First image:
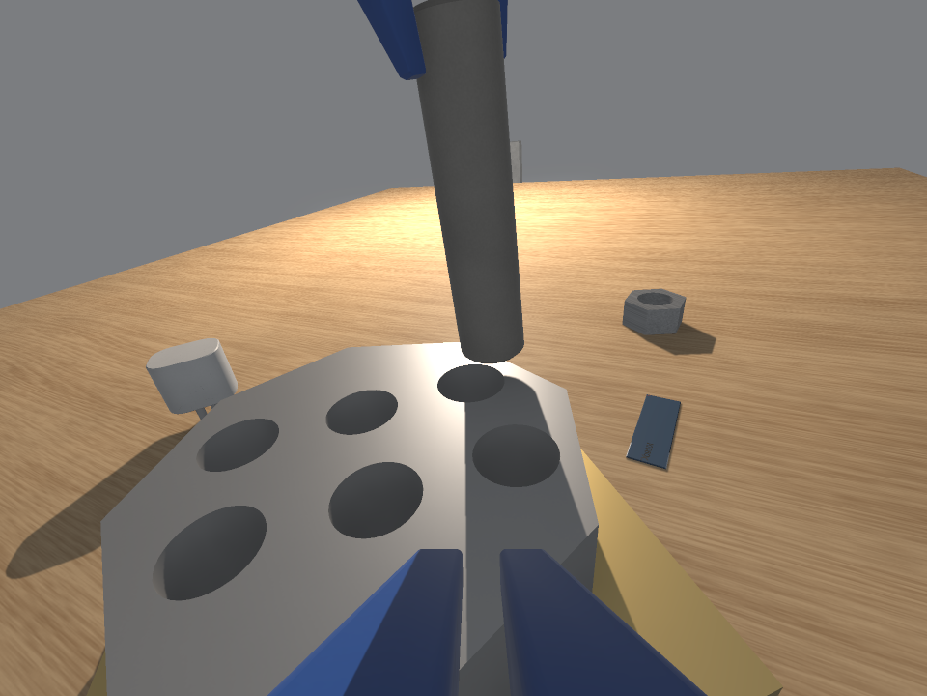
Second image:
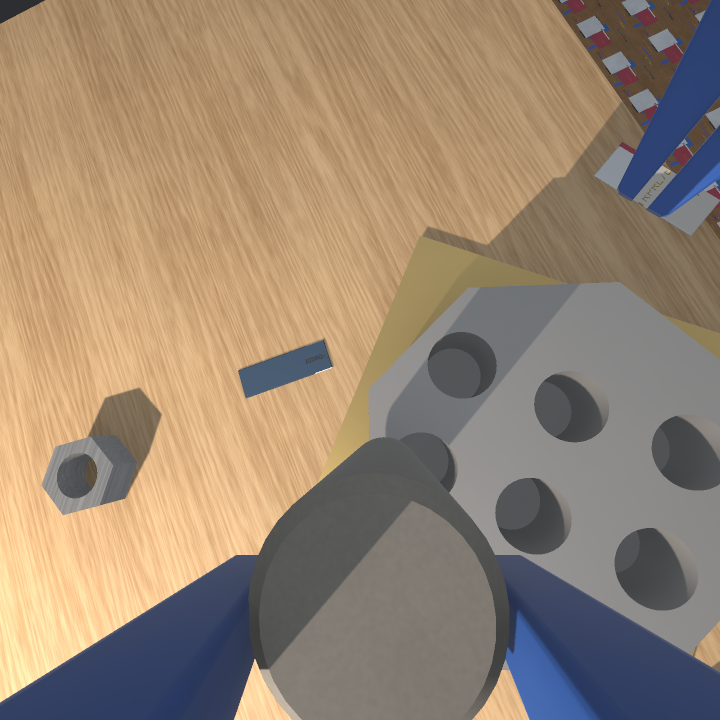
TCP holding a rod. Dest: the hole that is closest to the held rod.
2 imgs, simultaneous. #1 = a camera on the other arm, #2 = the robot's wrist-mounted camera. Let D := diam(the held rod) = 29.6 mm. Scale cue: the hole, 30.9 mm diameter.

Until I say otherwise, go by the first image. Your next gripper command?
Swing the rod's tail end 2° right, pivoting on its tip. Move the rod 11.5 mm left and 11.2 mm to the near side. Then guide it straight in.
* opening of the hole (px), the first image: x=470, y=382
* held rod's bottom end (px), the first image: x=492, y=348
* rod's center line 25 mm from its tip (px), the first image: x=487, y=300
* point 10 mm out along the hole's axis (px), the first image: x=468, y=363
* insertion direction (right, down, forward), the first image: [0.10, 0.87, 0.48]
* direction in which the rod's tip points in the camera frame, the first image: [0.14, 0.85, 0.51]
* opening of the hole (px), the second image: x=422, y=467
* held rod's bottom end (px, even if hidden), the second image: x=384, y=472
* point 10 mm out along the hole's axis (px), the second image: x=423, y=470
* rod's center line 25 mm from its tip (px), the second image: x=384, y=481
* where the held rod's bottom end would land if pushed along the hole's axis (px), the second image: x=386, y=469
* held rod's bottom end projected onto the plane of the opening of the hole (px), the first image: x=494, y=366
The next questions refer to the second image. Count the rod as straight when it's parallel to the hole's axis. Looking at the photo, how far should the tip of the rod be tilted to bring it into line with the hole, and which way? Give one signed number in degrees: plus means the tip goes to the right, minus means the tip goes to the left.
3°
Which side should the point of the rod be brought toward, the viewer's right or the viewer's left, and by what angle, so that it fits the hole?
The viewer's right, 3°
